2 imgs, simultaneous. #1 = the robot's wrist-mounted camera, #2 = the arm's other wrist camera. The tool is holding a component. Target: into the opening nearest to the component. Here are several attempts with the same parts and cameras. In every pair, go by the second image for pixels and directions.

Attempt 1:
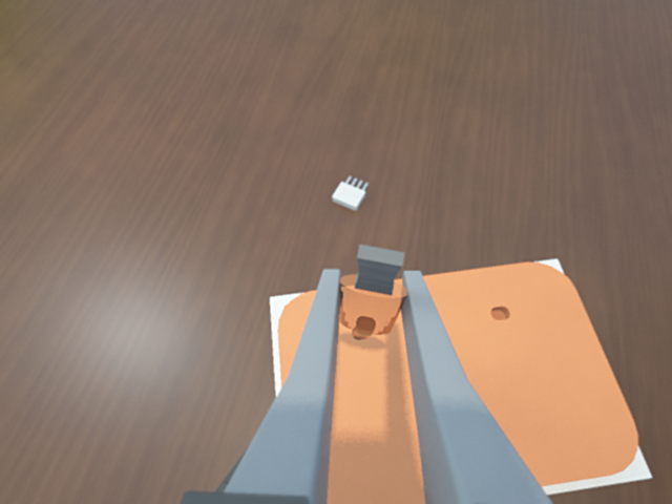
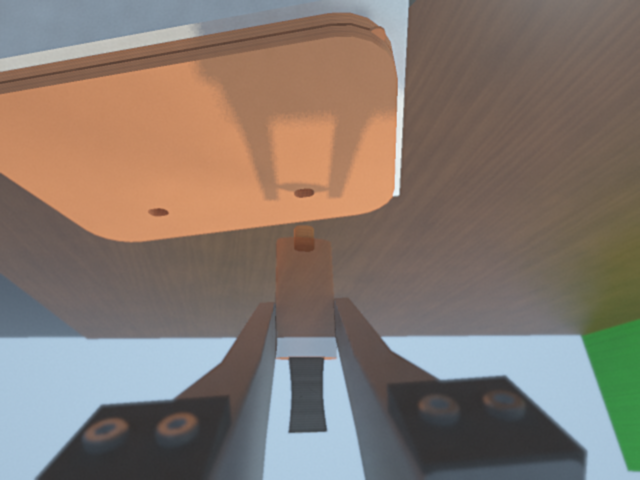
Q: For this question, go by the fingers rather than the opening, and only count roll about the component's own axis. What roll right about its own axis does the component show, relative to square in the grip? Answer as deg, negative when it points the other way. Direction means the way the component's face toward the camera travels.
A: 10

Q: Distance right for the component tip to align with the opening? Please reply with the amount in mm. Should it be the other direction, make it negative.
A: 0.7

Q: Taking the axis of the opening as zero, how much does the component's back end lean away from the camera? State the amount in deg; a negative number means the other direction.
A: -3

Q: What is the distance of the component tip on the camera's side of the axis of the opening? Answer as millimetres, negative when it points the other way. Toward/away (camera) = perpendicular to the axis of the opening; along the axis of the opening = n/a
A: 4.5

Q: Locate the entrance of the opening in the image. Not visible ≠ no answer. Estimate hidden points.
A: [304, 193]

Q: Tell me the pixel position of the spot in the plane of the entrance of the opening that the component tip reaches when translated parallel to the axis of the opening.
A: [302, 187]

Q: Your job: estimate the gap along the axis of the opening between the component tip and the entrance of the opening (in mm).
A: 19.7 mm

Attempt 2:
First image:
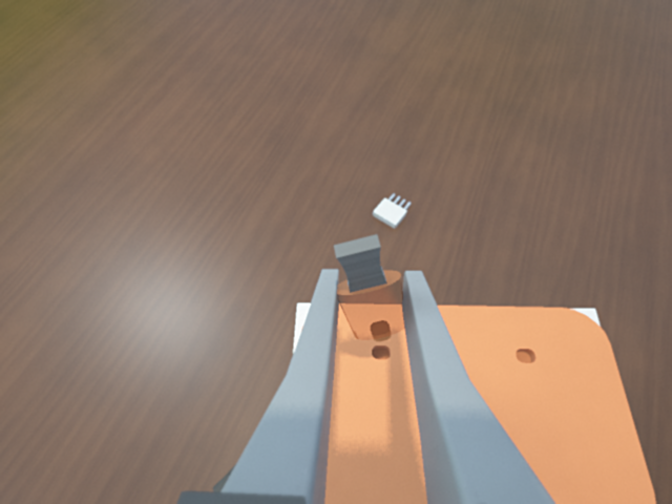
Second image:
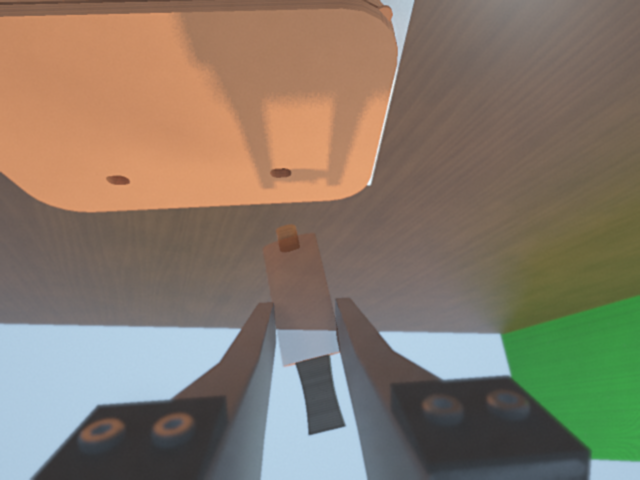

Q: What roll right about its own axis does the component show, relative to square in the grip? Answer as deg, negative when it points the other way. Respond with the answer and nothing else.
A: -13

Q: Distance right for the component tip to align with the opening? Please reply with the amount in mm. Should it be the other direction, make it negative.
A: -1.3

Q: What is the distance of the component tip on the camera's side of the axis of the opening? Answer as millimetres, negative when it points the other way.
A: 0.1

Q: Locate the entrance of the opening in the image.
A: [280, 173]

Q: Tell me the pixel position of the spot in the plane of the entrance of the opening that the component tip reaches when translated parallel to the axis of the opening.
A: [284, 172]

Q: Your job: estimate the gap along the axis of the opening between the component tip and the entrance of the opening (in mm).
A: 25.8 mm

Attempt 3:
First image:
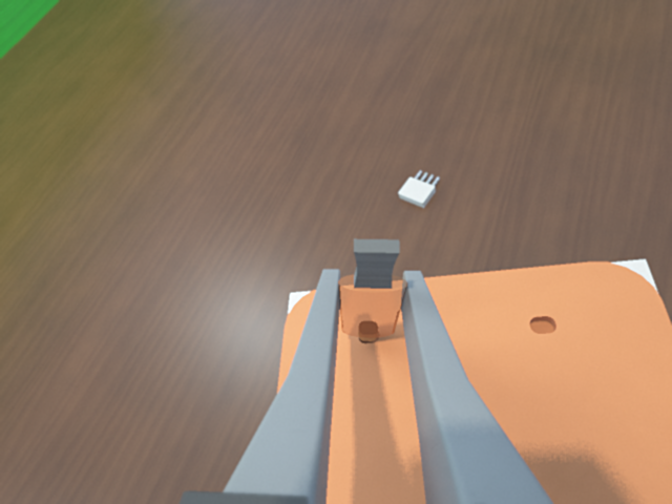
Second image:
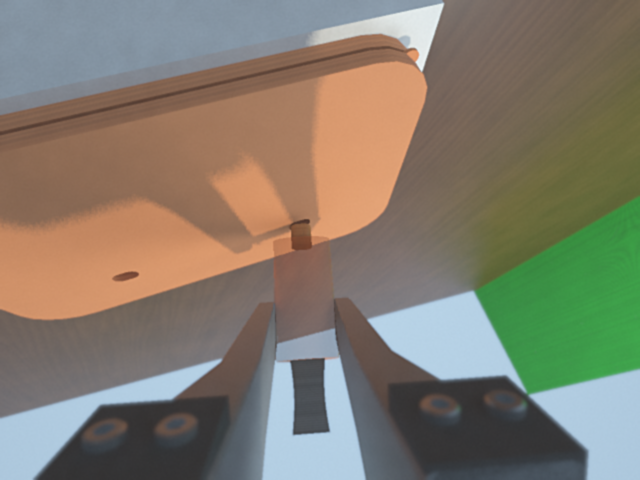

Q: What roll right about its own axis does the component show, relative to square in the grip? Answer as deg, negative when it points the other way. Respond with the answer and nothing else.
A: 0

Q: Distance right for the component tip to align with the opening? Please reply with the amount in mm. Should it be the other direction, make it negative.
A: -0.2

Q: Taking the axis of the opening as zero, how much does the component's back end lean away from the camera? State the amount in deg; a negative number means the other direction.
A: -3

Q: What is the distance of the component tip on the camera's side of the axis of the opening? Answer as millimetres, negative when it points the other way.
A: -0.1

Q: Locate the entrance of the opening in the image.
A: [299, 224]

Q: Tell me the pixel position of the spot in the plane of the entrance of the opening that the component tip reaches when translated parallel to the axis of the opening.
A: [299, 224]

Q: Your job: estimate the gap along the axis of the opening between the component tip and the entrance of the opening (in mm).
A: 1.1 mm

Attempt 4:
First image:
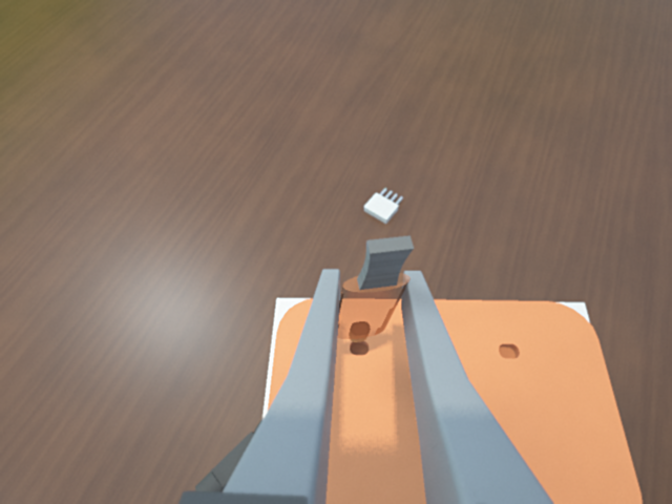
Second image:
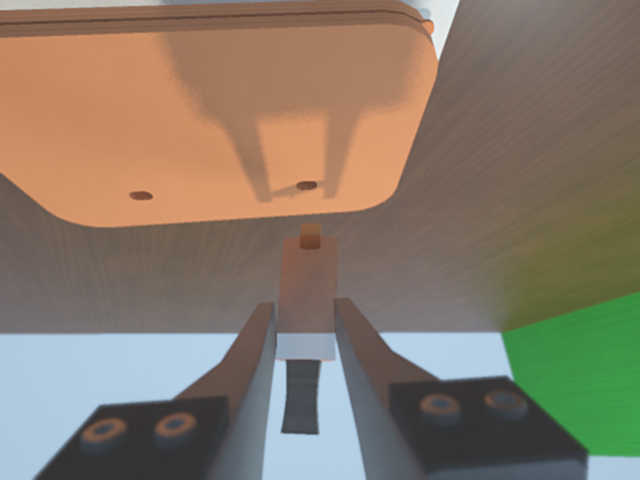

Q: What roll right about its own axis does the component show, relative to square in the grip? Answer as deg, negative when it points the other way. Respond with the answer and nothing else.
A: -12

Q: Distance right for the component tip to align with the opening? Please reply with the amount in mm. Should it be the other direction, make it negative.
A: -0.4

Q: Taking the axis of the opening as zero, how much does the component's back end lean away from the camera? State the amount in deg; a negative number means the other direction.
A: 1

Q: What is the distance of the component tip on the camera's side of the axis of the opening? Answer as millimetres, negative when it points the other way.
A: 0.3

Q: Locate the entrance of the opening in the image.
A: [306, 185]

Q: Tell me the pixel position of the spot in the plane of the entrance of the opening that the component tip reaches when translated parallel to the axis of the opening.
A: [307, 185]

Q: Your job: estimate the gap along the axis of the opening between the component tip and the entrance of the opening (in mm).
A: 18.9 mm

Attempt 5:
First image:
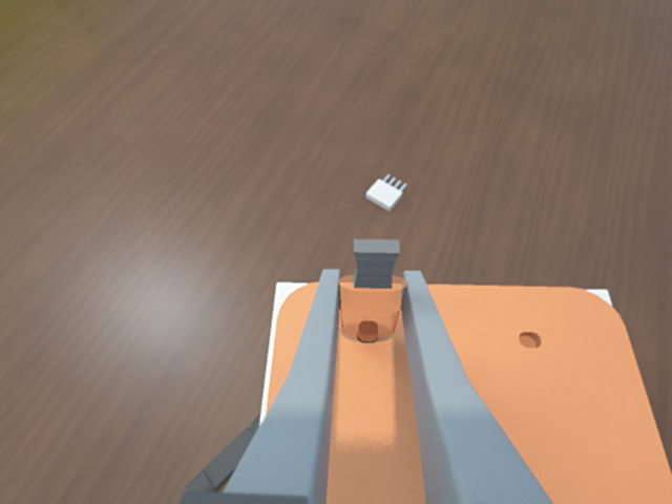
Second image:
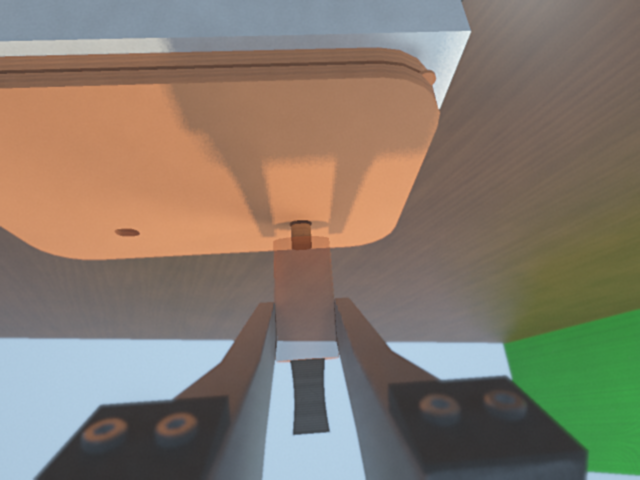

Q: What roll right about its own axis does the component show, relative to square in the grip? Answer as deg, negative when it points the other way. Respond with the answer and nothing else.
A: 0

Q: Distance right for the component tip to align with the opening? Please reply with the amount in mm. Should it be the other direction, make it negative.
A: 0.0

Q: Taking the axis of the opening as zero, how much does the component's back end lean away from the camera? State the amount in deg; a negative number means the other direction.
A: 0

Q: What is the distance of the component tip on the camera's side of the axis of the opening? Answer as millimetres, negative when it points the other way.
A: 0.0

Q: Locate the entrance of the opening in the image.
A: [300, 224]

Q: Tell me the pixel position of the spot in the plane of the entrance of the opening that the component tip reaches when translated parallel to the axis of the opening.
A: [300, 224]

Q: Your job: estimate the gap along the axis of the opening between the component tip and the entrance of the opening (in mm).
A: 1.2 mm
